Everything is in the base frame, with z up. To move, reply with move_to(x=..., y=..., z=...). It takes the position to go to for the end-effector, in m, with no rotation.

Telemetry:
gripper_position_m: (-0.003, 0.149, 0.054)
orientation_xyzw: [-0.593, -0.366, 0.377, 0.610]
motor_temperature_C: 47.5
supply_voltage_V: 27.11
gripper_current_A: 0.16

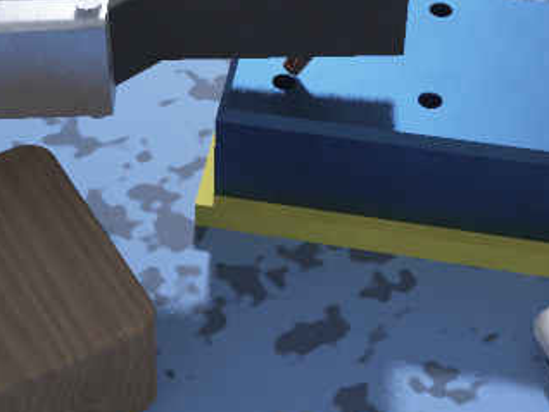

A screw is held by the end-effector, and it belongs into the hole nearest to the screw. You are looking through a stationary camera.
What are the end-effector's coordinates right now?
(-0.003, 0.149, 0.054)

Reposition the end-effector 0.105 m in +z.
move_to(x=-0.003, y=0.149, z=0.159)

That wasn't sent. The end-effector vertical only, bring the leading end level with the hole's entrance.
move_to(x=-0.003, y=0.149, z=0.052)
